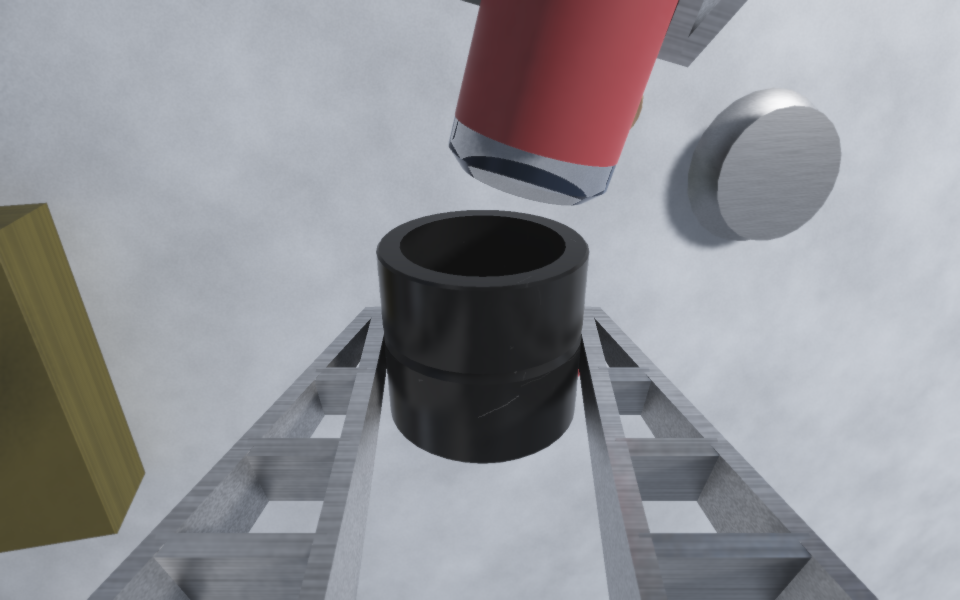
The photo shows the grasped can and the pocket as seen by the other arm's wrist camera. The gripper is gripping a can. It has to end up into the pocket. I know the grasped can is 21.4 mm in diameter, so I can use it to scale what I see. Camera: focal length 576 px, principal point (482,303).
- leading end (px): (523,179)
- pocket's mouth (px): (482,242)
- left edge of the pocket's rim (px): (400,241)
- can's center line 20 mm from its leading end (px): (573,15)
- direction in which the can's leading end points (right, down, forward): [-0.25, 0.85, 0.46]
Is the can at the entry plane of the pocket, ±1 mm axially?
no
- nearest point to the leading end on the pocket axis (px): (482,170)
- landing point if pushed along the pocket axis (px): (521,253)
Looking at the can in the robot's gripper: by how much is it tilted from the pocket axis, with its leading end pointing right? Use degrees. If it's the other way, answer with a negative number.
-14.7
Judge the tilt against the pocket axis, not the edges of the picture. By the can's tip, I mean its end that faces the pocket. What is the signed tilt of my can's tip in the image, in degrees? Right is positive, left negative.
-14.7°
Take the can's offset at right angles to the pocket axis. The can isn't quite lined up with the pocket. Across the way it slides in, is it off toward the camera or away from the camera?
toward
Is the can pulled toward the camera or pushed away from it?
pulled
